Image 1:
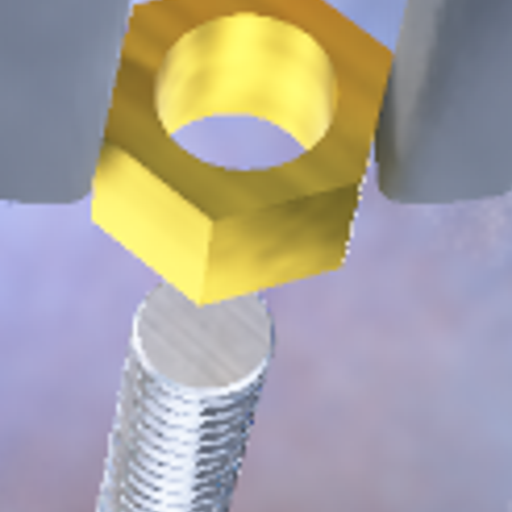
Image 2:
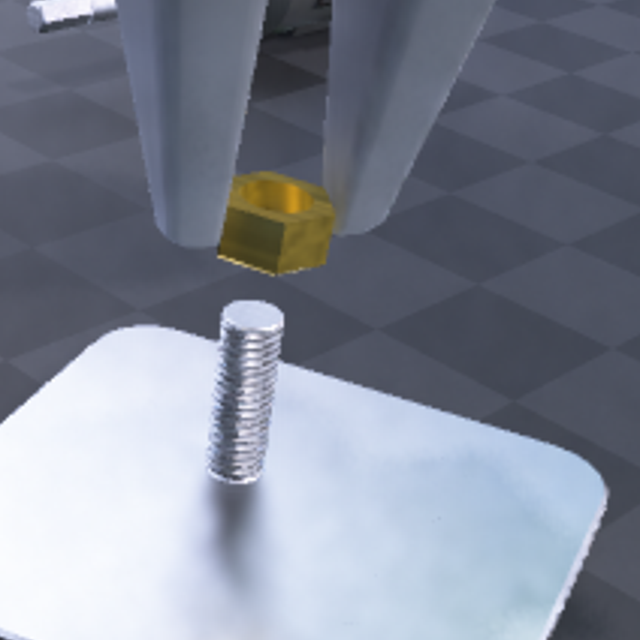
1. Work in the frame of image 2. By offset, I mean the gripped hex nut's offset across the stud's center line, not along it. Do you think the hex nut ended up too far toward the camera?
Yes

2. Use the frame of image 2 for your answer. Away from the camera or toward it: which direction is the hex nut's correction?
Away from the camera.

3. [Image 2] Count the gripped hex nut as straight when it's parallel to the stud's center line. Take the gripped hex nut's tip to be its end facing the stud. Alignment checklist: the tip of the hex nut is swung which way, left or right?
left

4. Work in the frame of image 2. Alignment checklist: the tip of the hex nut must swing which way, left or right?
right
